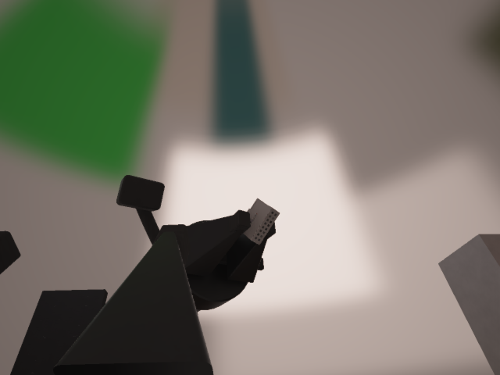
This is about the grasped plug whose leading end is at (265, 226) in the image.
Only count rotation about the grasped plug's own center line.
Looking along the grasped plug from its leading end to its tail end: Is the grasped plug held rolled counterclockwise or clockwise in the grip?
Clockwise
